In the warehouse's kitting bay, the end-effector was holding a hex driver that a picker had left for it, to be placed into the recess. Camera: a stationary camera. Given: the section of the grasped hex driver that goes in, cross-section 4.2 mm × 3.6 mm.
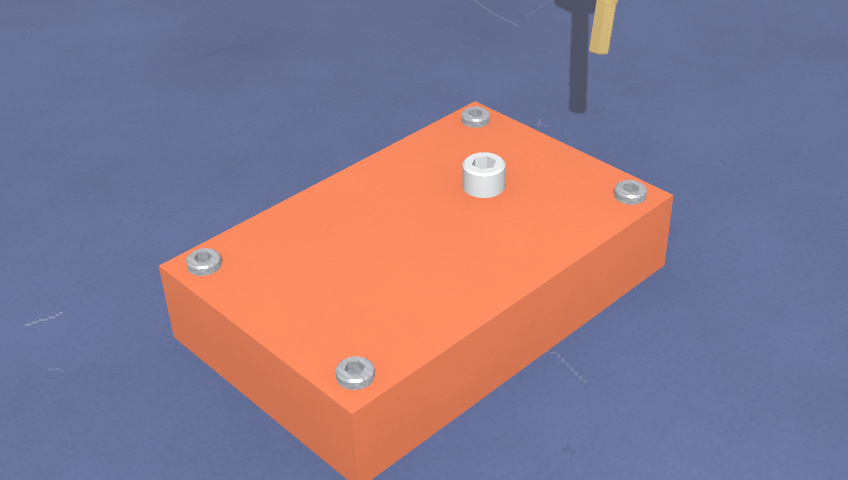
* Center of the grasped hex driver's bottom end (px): [598, 52]
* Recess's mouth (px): [484, 162]
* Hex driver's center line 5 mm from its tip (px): [602, 26]
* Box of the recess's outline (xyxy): [472, 156, 495, 169]
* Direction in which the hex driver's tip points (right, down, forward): [-0.09, 0.91, 0.41]
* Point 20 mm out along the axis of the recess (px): [484, 63]
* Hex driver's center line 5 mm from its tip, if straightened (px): [600, 28]
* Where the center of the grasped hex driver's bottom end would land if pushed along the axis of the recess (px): [595, 93]
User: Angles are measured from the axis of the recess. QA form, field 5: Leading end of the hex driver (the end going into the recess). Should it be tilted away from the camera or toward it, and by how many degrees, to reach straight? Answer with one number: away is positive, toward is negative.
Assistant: 13°
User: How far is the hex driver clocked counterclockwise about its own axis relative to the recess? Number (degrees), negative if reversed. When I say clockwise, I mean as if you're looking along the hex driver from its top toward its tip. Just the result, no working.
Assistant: 0
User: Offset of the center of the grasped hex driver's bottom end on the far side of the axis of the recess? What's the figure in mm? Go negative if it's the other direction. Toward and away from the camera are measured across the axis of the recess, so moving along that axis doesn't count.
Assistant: 27
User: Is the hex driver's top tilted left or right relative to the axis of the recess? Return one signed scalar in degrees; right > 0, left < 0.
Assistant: 5
